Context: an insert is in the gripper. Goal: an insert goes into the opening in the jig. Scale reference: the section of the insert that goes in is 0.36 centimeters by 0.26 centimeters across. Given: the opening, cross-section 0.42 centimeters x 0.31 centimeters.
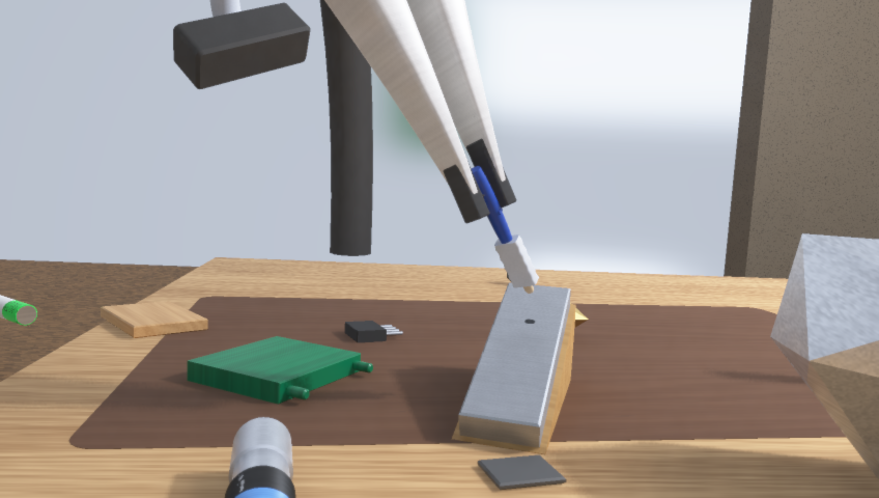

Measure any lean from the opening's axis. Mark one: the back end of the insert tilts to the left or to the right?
left

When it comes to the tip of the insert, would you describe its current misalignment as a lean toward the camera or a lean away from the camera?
Away

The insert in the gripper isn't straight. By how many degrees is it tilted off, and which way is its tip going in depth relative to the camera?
3°, tip away from the camera

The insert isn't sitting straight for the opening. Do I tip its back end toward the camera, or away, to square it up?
Away

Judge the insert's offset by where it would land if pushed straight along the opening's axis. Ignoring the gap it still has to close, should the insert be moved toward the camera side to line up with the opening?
Yes

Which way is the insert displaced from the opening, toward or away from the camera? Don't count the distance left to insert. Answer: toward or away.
away
